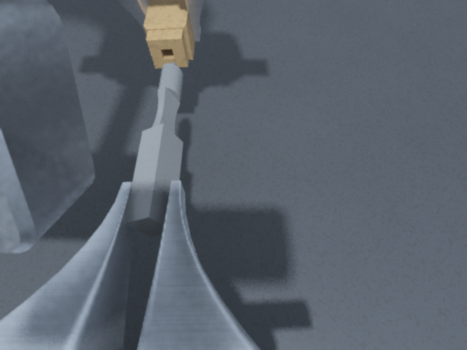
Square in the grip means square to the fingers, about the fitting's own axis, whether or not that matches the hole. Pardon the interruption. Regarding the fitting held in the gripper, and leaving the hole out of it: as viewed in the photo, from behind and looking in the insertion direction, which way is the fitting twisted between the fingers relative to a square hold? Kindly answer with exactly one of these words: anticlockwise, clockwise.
anticlockwise
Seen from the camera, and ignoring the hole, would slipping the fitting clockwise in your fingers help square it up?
Yes
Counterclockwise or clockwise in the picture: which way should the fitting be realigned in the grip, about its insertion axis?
clockwise
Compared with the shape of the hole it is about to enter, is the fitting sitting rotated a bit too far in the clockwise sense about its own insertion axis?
No
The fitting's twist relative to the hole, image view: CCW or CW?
CCW
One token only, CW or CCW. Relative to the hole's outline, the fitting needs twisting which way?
CW
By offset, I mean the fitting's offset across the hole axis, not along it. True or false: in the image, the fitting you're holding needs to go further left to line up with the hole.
True
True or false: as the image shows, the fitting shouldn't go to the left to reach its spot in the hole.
False
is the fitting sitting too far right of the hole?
yes
